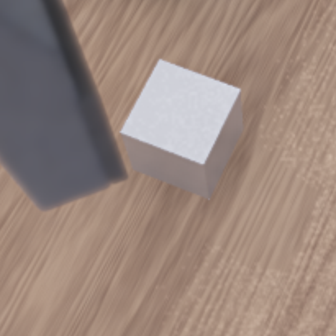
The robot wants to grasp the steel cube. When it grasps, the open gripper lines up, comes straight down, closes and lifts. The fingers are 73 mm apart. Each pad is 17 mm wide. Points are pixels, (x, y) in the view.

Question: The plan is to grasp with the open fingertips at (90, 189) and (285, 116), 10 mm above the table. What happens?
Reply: It's held firmly, and lifts cleanly.
